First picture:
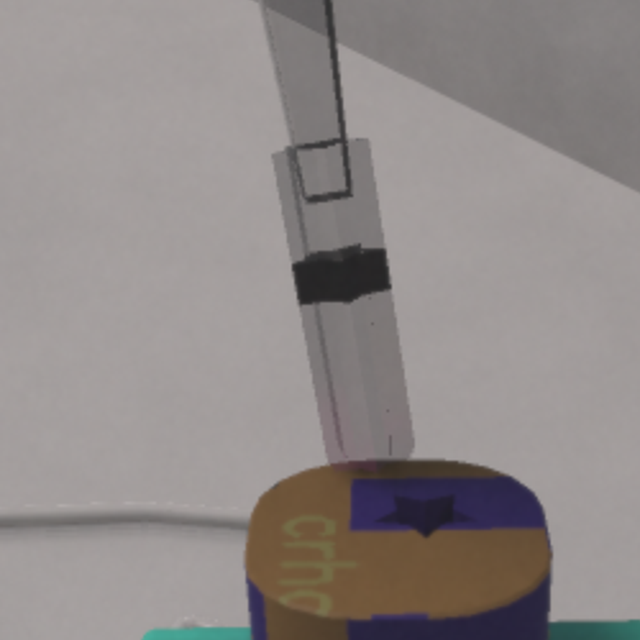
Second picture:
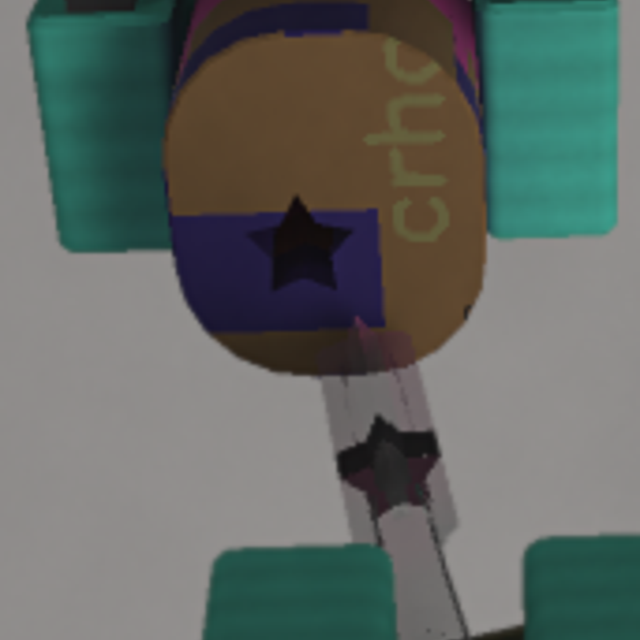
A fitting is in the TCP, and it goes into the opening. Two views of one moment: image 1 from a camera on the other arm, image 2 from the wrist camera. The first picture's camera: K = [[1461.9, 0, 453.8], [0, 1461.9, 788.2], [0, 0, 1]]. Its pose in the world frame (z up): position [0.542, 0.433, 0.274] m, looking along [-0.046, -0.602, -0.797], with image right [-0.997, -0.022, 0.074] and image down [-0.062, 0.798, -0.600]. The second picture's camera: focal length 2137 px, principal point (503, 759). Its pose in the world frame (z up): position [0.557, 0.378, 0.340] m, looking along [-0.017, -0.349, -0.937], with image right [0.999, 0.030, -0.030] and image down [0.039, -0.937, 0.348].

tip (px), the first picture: (371, 461)
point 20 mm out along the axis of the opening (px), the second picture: (285, 401)
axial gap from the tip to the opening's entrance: 1 mm
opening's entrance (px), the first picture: (425, 513)
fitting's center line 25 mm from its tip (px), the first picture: (302, 49)
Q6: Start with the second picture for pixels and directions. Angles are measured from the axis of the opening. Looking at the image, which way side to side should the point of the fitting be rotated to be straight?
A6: Right
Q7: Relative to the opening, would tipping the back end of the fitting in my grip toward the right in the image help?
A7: No
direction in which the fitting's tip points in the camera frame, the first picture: [0.13, 0.86, 0.48]
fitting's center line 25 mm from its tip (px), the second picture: (423, 609)
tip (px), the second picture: (364, 351)
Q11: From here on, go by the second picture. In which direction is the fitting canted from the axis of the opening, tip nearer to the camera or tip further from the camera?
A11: nearer
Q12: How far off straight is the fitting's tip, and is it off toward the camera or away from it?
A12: 7°, toward the camera
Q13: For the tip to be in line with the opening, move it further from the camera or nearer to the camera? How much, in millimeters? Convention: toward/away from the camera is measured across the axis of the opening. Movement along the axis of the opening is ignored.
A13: nearer, 6 mm
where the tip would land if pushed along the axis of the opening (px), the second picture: (364, 347)
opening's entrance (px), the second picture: (300, 248)
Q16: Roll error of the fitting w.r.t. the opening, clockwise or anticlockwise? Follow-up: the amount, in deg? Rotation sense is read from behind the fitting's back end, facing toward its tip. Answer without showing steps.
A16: anticlockwise, 9°
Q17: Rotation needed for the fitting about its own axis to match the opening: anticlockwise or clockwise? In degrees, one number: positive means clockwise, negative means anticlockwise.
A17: +9
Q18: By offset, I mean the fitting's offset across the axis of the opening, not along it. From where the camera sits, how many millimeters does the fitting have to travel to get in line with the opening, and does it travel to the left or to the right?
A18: 4 mm, to the left
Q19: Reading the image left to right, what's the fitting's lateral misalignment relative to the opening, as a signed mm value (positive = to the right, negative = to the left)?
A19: +4 mm
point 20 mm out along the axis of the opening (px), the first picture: (422, 186)
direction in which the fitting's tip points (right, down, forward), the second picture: [-0.17, -0.69, 0.70]
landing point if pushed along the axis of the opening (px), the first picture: (371, 470)
